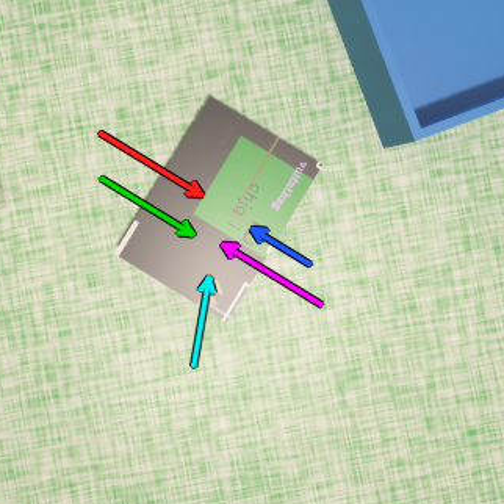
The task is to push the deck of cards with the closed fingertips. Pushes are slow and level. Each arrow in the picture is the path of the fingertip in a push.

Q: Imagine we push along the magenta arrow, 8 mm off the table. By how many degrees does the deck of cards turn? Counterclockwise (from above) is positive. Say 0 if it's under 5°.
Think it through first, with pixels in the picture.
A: The push goes from [320, 304] to [223, 244].
In the picture, it goes mostly left.
The center of mass is at [218, 208].
The push's line passes below the center of mass.
Pushing left, below the center of mass, turns it clockwise.
Answer: -22
